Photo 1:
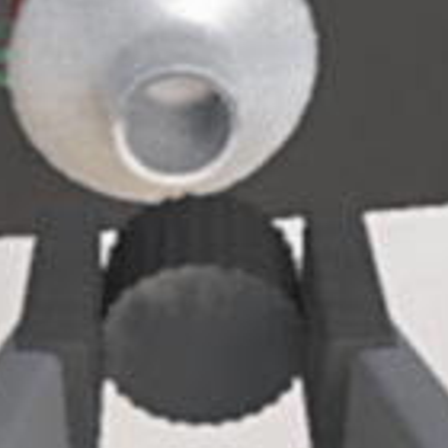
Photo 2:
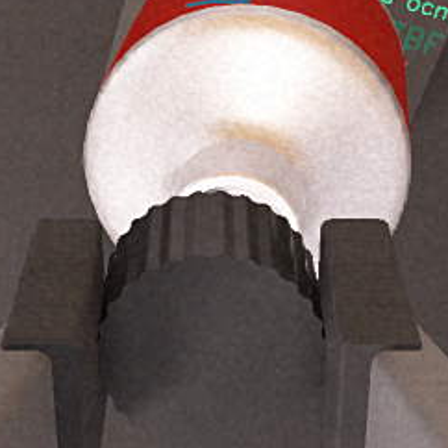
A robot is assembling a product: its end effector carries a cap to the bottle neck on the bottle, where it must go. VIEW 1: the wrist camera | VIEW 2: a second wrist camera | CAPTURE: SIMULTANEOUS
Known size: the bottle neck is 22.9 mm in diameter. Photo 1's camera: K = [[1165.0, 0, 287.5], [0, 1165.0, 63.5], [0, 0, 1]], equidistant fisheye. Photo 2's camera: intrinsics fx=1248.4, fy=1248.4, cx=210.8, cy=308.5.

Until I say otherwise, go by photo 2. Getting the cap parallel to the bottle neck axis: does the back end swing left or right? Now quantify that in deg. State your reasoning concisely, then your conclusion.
Leading end at (211, 286)
10 mm back along its center line: (211, 323)
If it were straight, that would be at (203, 324)
The difference has a component of 7.7 px right
At about 7.58 px/mm, that's 7.7 / 7.58 = 1.0 mm
Its back end leans asin(1.0 / 10) = 6° that way, so its leading end points left
Answer: Left, 6 degrees
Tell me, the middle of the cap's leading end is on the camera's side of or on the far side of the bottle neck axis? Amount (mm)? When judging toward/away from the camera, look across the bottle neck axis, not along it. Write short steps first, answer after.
Photo 2: leading end at (211, 286), bottle neck at (231, 237)
Photo 1: leading end at (200, 273), bottle neck at (178, 128)
Let g be the gap along the axis, d the offset away from photo 2's camera, and s the offset to the right in photo 2
s ≈ -1.5 mm
In photo 2 it looks 7.2 mm out along the axis: 0.47 g + 0.88 d + 0.01 s = 7.2
In photo 1 it looks 22.1 mm out along the axis: 0.47 g - 0.82 d - 0.33 s = 22.1
Solving: g = 31.2 mm, d = -8.5 mm
Answer: Camera's side, 8.5 mm
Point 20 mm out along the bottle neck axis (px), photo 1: (191, 186)
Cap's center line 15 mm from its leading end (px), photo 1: (203, 335)
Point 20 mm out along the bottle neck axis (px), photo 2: (219, 299)
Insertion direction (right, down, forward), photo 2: [0.11, -0.52, 0.85]
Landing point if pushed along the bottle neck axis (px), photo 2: (232, 189)
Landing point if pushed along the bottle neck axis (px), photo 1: (178, 173)
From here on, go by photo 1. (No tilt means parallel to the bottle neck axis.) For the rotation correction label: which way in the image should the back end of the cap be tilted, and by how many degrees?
Right, 6°
